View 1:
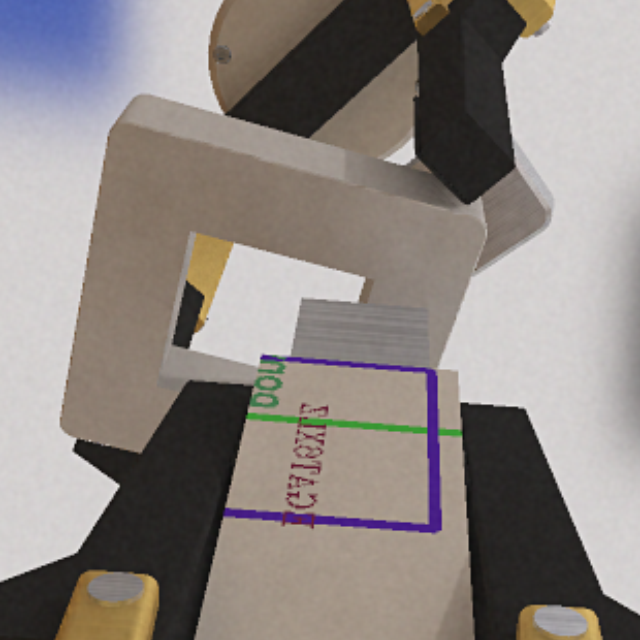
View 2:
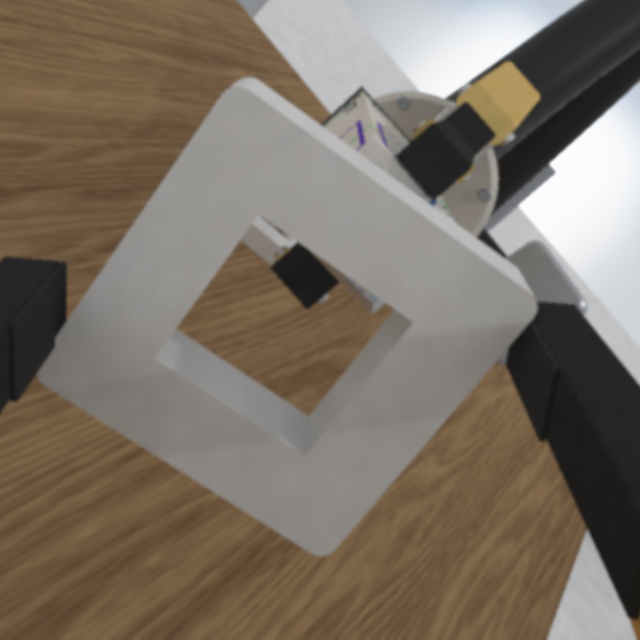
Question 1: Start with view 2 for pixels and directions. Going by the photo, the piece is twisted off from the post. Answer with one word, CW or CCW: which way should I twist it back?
CW

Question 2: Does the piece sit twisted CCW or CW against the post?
It sits twisted 11° CCW.

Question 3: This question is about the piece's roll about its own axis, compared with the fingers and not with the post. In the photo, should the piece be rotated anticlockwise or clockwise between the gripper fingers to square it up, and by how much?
It should be rotated 31° anticlockwise between the fingers.

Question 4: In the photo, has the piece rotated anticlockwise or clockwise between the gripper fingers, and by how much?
It has rotated 31° clockwise between the fingers.

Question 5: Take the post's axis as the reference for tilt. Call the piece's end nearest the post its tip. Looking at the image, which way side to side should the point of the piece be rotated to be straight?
Left

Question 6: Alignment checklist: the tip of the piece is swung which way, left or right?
right

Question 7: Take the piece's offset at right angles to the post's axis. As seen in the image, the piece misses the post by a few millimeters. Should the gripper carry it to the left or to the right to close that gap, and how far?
To the right, 16.0 mm

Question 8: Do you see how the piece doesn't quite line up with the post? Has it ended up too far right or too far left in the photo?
It's ended up too far left.

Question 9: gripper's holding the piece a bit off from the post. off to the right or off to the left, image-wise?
to the left

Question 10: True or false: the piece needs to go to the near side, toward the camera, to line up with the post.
True

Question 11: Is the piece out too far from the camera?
Yes

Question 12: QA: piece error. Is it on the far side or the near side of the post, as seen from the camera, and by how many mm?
Far side, 6.9 mm
